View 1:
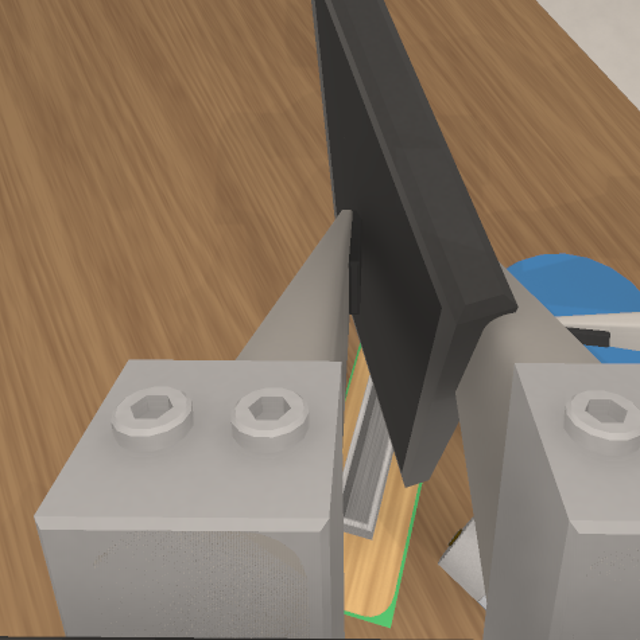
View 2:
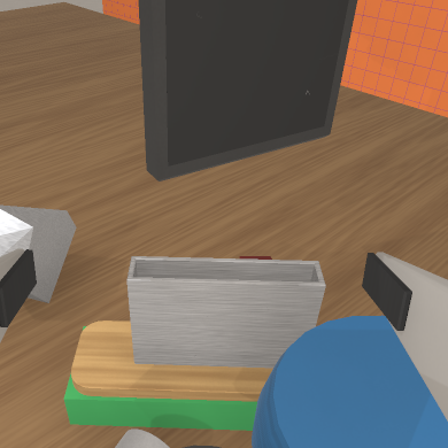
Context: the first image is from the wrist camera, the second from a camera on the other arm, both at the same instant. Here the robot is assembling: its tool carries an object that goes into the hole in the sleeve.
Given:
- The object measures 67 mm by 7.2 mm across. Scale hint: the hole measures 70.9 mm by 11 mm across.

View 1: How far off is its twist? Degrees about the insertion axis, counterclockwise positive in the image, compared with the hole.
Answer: +32

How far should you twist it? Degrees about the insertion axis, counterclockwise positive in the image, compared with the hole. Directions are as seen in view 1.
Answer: -32

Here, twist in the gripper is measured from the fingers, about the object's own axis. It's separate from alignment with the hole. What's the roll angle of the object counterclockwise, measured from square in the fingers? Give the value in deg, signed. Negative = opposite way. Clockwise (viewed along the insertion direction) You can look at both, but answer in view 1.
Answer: 17

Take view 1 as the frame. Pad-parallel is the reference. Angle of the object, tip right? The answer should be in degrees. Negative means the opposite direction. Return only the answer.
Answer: 1

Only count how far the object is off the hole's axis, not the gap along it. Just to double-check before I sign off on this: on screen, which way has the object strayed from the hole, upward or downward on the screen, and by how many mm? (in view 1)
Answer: Upward, 3.0 mm

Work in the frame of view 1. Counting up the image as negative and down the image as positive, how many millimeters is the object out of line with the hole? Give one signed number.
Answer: -3.0 mm
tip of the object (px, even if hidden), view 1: (382, 376)
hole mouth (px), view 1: (377, 420)
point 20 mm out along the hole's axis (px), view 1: (378, 407)
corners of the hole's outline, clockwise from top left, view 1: (386, 330), (413, 337), (367, 523), (337, 515)
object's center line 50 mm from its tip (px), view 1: (384, 318)
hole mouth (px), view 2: (225, 269)
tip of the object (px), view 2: (244, 155)
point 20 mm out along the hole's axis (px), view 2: (228, 226)
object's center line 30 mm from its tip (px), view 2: (252, 57)
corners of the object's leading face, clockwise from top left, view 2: (152, 175), (315, 132), (323, 137), (159, 181)
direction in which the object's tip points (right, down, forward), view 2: [-0.01, 0.77, 0.64]
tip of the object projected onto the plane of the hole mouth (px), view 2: (233, 270)
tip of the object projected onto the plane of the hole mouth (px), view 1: (380, 412)
